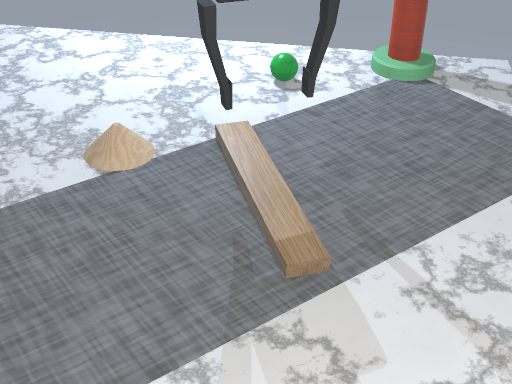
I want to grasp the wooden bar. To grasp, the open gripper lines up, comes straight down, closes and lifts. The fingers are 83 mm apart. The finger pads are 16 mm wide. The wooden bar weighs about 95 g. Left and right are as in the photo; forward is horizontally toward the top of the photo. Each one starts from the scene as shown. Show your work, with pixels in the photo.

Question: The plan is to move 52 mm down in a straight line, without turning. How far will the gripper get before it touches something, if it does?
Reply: Path of the gripper's tip: [267, 100] to [266, 144]
Height above the table: 76 mm to 24 mm
Nothing is in the way.
Answer: All the way

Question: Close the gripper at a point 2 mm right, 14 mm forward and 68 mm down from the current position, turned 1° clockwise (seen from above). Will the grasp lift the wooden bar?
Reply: Open fingertips: [232, 156] and [302, 144]
Their height above the table: 9 mm
Way in: a finger hits the wooden bar at [233, 154].
Answer: No

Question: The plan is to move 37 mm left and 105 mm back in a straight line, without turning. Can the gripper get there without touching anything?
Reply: Path of the gripper's tip: [267, 100] to [228, 149]
Height above the table: 76 mm to 76 mm
Nothing is in the way.
Answer: Yes
